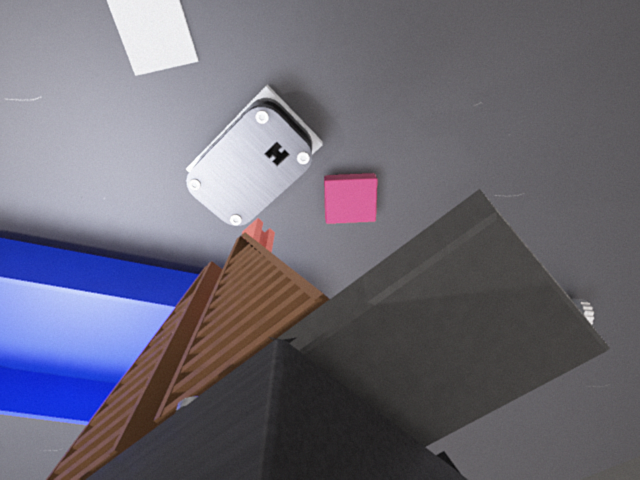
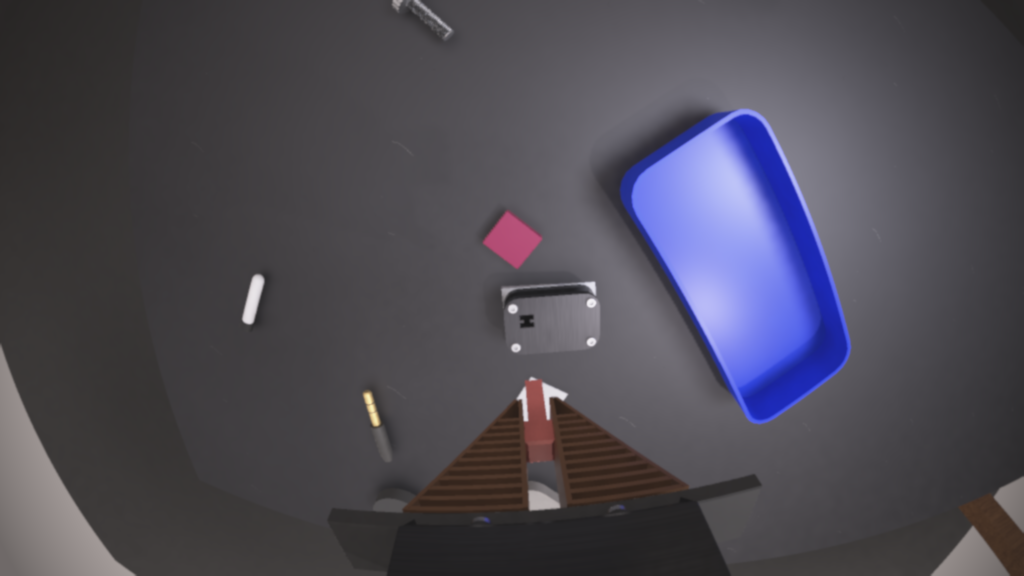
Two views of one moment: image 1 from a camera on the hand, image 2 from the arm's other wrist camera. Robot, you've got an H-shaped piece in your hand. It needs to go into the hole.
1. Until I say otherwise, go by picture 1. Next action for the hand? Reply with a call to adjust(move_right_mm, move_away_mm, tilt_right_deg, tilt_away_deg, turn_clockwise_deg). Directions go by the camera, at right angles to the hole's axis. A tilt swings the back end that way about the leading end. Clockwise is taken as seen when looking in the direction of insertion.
adjust(0.0, 0.1, 0, 0, 0)
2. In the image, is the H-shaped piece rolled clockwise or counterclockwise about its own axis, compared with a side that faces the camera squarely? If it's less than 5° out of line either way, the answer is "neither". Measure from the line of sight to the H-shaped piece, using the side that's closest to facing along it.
clockwise
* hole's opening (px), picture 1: (277, 154)
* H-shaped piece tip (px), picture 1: (258, 232)
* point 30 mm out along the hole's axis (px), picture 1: (270, 180)
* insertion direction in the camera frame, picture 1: [0.00, -0.51, 0.86]
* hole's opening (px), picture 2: (526, 321)
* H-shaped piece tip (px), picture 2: (533, 387)
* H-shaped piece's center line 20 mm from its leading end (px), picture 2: (536, 414)
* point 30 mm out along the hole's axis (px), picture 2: (529, 344)
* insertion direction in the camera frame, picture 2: [-0.01, -0.33, 0.95]
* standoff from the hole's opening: 70.3 mm
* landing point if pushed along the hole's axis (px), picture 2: (526, 321)
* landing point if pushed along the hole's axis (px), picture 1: (277, 154)
